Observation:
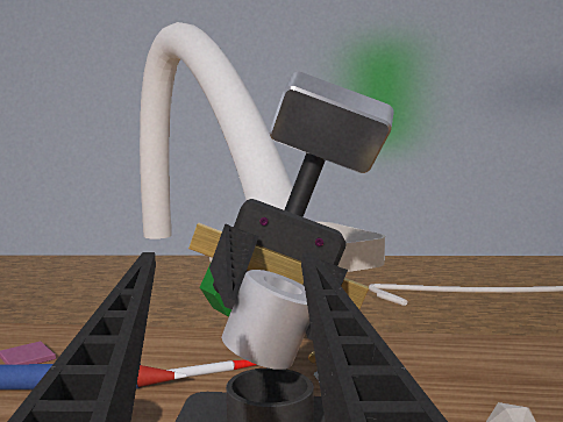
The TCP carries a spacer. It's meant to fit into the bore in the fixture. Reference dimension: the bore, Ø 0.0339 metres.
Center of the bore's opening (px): [269, 385]
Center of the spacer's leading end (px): [257, 348]
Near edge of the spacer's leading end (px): [257, 364]
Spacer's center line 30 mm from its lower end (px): [281, 288]
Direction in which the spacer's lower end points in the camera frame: [-0.34, 0.91, 0.23]
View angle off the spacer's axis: 68.7°
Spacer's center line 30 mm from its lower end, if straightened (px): [255, 283]
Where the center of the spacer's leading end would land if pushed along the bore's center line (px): [258, 385]
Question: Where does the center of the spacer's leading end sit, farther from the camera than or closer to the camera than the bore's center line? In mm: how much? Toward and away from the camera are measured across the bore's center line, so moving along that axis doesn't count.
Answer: Farther, 0.2 mm
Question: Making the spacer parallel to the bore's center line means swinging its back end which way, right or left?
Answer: Left
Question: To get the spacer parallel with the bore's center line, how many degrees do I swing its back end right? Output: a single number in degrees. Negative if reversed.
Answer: -21.8
